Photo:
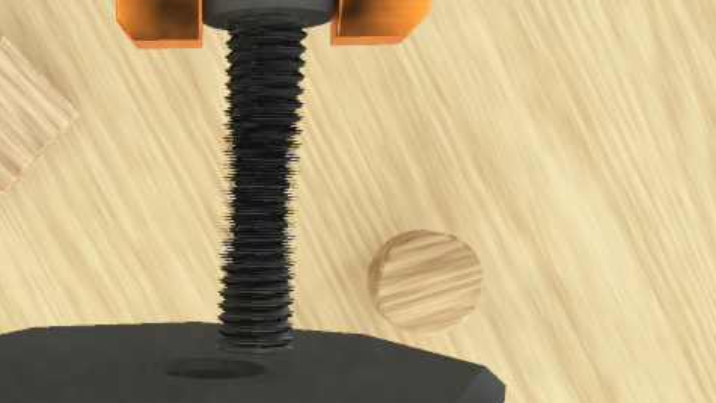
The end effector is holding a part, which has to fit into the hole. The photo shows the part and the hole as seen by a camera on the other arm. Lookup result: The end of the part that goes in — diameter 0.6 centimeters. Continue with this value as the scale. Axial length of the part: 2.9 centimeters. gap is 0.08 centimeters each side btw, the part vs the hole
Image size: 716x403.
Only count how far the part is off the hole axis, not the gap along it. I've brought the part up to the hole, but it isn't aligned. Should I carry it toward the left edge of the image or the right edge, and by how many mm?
The left edge, 3.6 mm
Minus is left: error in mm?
3.6 mm
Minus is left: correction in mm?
-3.6 mm
